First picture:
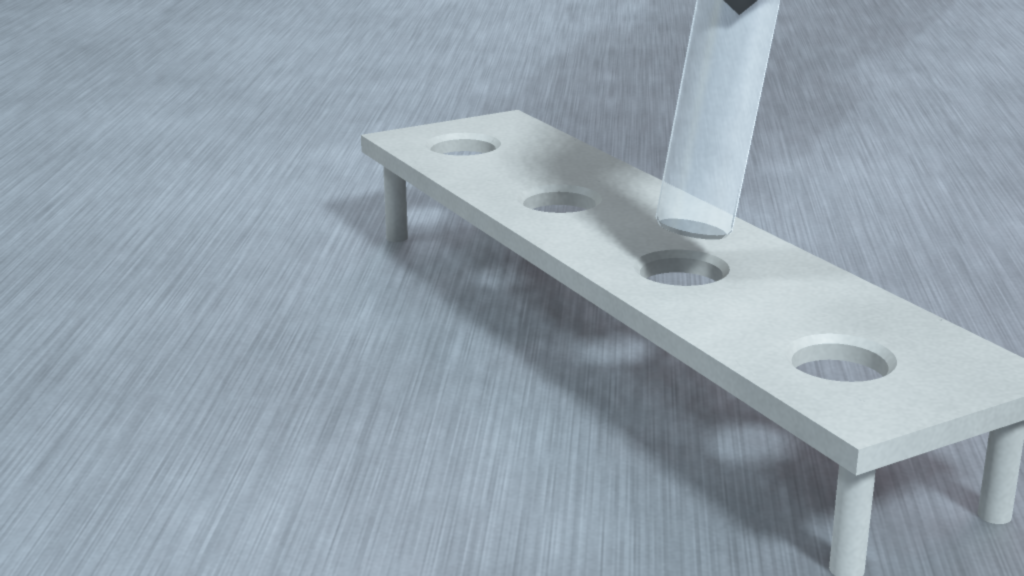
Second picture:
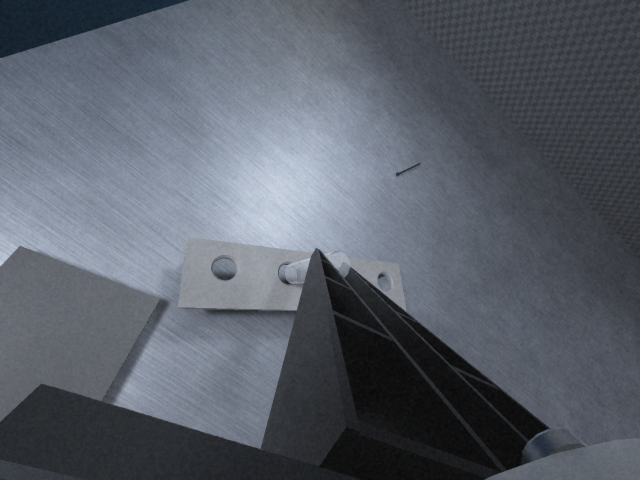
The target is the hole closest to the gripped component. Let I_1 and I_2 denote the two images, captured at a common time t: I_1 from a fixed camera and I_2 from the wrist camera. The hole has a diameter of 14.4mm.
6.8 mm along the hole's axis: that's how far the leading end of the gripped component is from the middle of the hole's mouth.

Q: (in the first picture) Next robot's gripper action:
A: Tilt the gripped component's rear end 8° left and 7° towards the camera, pivoting on its tip. Shift the gripped component 2 mm left and 1 mm towards the camera. Then slide it straight in.
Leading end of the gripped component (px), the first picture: (692, 228)
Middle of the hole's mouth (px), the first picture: (681, 267)
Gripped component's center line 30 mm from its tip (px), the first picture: (726, 57)
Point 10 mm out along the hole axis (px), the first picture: (683, 213)
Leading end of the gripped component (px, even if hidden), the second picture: (293, 273)
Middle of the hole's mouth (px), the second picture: (289, 273)
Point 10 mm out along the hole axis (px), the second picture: (295, 269)
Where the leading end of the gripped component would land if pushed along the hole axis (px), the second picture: (289, 276)
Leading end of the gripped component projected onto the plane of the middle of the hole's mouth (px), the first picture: (691, 265)
